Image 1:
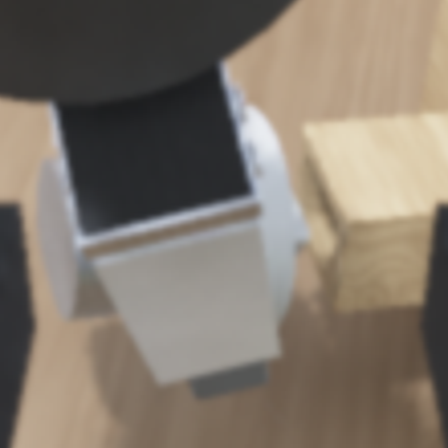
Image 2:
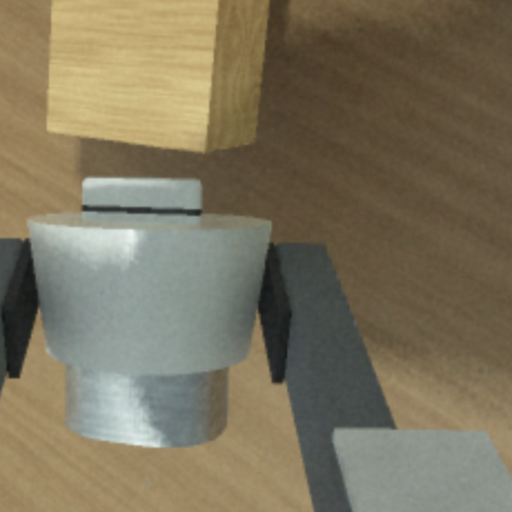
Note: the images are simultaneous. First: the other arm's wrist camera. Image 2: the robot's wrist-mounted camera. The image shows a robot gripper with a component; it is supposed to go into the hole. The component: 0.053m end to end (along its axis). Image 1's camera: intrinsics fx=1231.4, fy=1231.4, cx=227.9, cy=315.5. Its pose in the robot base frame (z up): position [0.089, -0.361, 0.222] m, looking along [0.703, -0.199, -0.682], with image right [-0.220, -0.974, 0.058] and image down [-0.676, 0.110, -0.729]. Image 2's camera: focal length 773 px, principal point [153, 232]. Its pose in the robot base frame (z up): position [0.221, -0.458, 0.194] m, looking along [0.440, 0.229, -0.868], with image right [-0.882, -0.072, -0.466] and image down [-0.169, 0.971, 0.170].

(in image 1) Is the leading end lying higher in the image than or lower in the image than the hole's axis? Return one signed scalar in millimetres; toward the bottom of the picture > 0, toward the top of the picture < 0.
-1
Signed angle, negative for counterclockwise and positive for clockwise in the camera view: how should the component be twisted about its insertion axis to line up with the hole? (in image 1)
-10°
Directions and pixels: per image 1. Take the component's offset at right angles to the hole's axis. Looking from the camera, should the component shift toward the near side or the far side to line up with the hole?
Far side
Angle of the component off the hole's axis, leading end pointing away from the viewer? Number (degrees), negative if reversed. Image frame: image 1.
9
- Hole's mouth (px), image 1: [317, 217]
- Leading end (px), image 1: [284, 217]
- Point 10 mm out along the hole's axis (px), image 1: [275, 221]
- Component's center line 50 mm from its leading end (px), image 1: [67, 238]
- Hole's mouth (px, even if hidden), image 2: [152, 137]
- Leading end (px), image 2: [150, 178]
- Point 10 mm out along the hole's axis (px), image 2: [149, 184]
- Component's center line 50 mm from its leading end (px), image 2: [146, 409]
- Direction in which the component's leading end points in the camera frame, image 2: [0.02, -1.00, -0.09]
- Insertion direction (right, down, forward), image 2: [0.07, -0.97, -0.23]
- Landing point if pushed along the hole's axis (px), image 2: [153, 139]
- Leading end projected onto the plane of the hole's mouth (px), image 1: [319, 213]
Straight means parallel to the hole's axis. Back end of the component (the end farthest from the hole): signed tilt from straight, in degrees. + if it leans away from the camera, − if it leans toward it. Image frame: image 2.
-8°
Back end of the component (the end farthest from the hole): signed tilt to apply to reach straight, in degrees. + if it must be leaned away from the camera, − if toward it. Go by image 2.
8°
